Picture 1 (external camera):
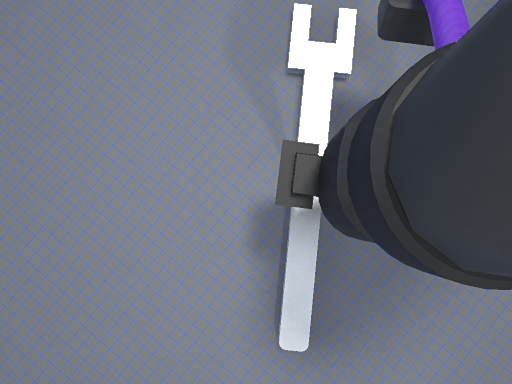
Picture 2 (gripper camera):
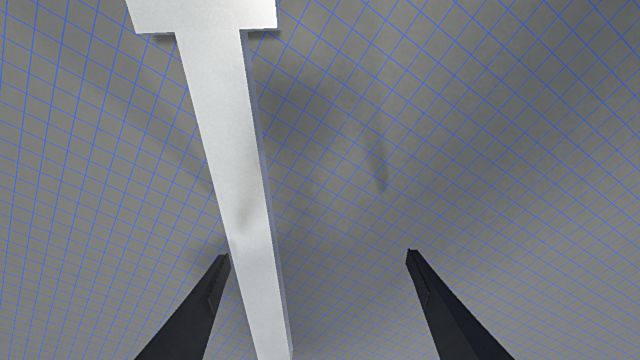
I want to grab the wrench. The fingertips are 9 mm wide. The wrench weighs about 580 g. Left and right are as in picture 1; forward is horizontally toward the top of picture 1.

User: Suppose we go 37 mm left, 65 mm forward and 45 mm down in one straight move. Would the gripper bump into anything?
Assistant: Yes.
